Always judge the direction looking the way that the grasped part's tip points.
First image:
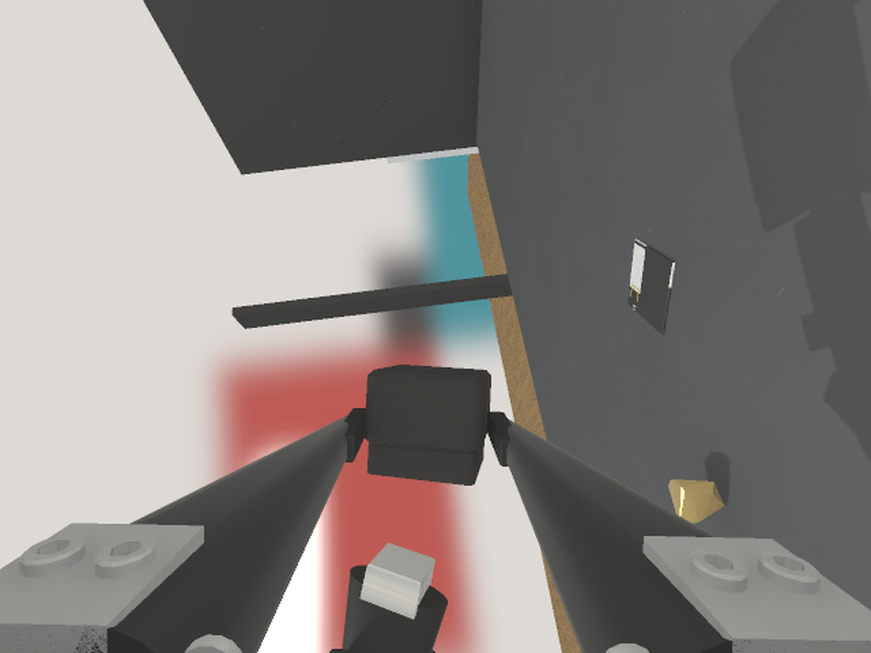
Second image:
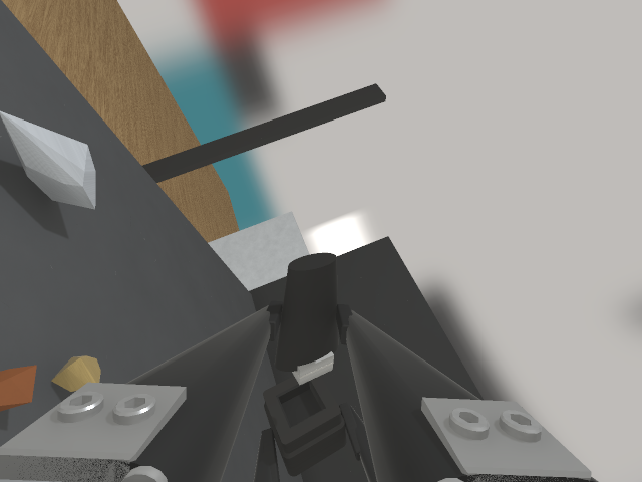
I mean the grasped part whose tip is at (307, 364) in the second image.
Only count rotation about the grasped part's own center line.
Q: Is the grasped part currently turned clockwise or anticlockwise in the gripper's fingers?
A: anticlockwise
